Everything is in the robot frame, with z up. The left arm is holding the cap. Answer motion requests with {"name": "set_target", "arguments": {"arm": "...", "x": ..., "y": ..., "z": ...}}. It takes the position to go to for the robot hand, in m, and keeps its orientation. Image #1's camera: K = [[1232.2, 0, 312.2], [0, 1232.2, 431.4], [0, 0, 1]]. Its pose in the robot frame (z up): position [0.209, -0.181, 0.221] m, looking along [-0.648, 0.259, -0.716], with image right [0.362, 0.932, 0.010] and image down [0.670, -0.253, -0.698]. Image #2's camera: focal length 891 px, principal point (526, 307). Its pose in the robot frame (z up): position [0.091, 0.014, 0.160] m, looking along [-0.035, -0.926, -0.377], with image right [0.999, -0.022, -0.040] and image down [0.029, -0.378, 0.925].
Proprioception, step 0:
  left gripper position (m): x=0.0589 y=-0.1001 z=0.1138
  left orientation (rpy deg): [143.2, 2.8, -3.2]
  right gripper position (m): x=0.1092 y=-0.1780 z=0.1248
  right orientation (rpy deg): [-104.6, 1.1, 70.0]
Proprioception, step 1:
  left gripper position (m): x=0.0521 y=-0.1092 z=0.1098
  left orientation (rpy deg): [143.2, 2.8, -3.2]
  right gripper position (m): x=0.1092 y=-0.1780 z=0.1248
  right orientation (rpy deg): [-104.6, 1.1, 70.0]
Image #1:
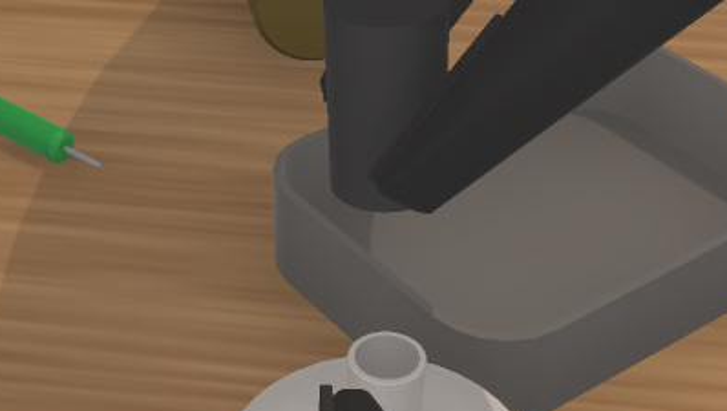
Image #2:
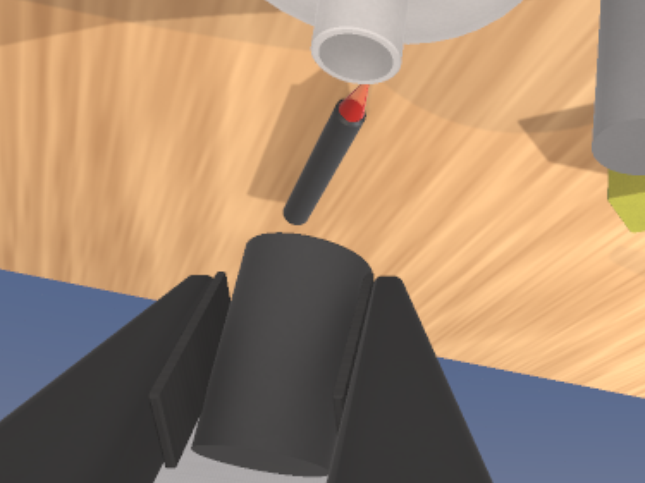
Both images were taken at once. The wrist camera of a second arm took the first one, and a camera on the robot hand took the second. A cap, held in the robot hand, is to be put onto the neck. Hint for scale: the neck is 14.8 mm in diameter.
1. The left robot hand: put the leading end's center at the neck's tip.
{"name": "set_target", "arguments": {"arm": "left", "x": 0.0551, "y": -0.1084, "z": 0.0733}}
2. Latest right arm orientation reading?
[-104.6, 1.1, 70.0]
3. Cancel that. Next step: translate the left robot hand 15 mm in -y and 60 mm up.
{"name": "set_target", "arguments": {"arm": "left", "x": 0.0521, "y": -0.1242, "z": 0.1698}}
